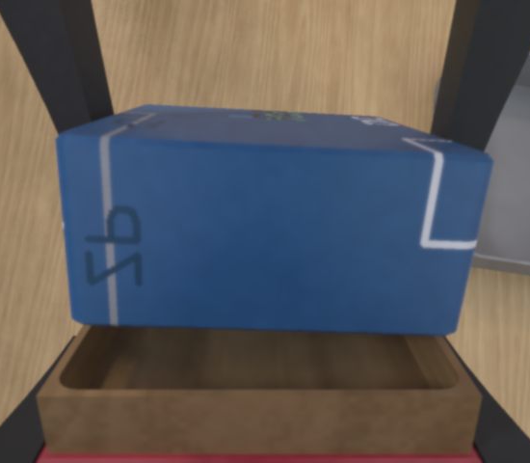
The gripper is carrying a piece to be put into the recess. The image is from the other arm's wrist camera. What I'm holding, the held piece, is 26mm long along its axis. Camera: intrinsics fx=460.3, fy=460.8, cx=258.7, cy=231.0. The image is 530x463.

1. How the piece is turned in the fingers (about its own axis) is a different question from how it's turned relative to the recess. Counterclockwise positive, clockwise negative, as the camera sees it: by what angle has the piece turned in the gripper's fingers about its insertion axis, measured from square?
7°

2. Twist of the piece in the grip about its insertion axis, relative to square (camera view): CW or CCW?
CCW

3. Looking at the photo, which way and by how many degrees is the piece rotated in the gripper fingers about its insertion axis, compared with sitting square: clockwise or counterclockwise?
counterclockwise, 7°

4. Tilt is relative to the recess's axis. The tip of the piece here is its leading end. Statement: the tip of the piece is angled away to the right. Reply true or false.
false

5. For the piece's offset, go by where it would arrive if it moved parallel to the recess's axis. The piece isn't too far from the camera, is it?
Yes, it is.

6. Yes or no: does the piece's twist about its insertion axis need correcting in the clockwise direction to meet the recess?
Yes
